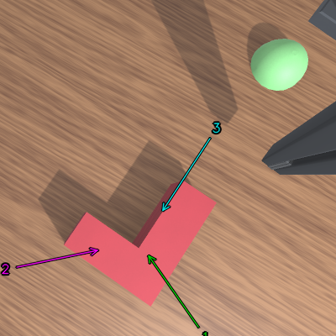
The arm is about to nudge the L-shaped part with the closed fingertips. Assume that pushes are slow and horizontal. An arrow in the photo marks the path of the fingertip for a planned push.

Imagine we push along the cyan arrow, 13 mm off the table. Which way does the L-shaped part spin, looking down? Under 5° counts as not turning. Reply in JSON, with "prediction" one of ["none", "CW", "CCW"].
{"prediction": "none"}
